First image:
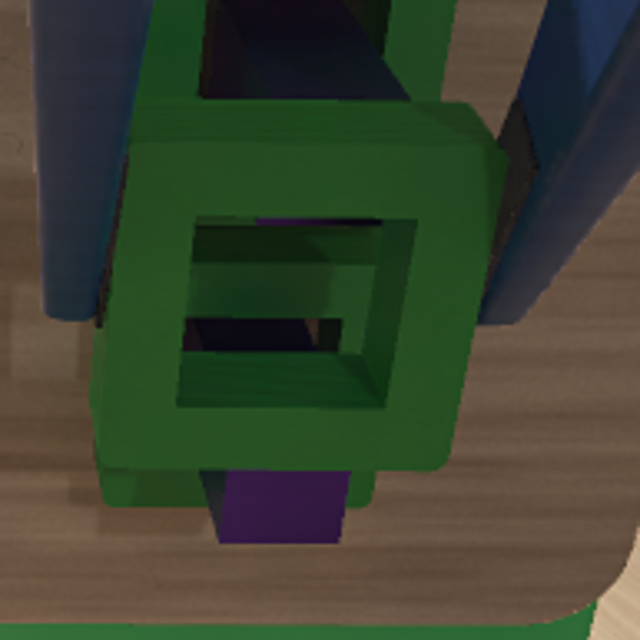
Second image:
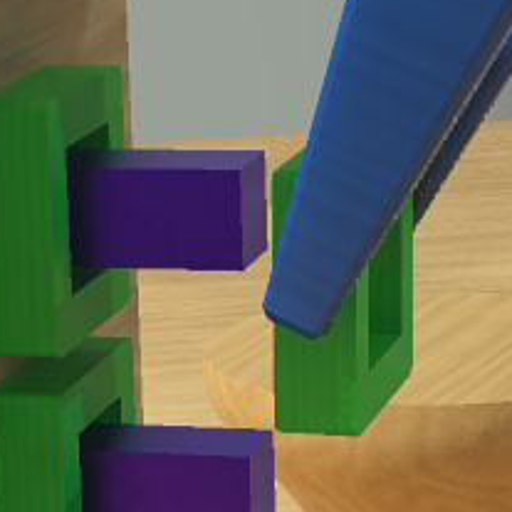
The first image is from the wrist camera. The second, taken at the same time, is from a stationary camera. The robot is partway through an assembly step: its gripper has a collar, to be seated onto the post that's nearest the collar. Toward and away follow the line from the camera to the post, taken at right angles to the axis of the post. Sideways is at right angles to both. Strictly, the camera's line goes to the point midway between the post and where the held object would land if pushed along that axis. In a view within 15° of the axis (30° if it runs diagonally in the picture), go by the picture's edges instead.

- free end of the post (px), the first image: [332, 163]
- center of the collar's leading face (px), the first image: [273, 263]
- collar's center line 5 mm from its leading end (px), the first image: [283, 289]
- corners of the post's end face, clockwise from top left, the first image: [272, 97], [411, 99], [390, 226], [256, 225]
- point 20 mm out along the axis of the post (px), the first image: [385, 259]
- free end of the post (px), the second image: [254, 210]
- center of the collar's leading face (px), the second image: [304, 274]
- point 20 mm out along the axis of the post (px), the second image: [418, 213]
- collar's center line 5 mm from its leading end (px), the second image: [345, 276]
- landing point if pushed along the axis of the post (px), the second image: [243, 273]
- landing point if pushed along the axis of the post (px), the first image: [258, 228]
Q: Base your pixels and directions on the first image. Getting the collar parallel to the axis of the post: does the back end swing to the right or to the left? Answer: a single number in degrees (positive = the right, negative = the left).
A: +1
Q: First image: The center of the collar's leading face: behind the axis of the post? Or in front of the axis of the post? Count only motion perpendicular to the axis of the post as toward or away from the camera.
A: behind
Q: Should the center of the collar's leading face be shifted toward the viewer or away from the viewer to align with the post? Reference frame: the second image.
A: away
